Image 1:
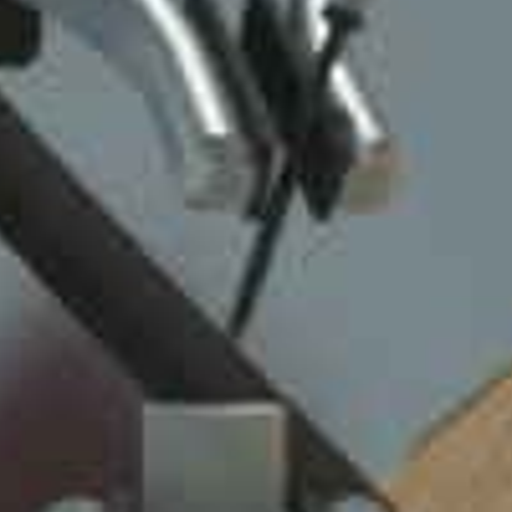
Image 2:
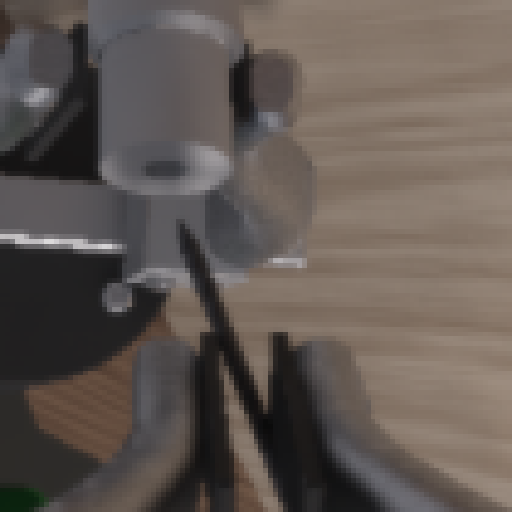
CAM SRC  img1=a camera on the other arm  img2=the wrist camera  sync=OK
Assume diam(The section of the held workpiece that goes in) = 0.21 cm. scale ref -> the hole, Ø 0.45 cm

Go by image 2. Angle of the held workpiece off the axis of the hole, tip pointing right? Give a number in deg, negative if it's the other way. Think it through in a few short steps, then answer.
Tip at [178, 219]
20 mm back along its center line: [250, 400]
If it were straight, that would be at [180, 412]
The difference has a component of 71.0 px right
At about 10.46 px/mm, that's 71.0 / 10.46 = 6.8 mm
Its tail end leans asin(6.8 / 20) = 20° that way, so its tip points left
=> -20

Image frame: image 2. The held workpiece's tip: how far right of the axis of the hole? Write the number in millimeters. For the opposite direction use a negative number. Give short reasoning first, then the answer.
Tip at [178, 219], hole at [165, 169]
Gap along the axis ≈ 5.2 mm
Pushed straight in, it lands at [178, 171]
Its miss has a component of 12.4 px right
Scale that way ≈ 9.94 px/mm
Offset = 12.4 / 9.94 = 1.2 mm
=> 1.2
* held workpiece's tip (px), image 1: [228, 352]
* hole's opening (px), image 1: [213, 408]
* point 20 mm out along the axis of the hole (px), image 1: [213, 192]
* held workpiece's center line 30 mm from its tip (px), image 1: [329, 54]
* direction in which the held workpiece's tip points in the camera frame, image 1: [-0.32, 0.95, 0.02]
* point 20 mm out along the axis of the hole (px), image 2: [166, 359]
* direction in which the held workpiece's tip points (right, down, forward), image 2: [-0.33, -0.89, 0.31]
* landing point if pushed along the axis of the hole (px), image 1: [228, 408]

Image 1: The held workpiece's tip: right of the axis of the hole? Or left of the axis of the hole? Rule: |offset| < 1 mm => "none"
right

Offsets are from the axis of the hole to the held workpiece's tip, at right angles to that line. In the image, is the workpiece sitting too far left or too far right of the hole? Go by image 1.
Right
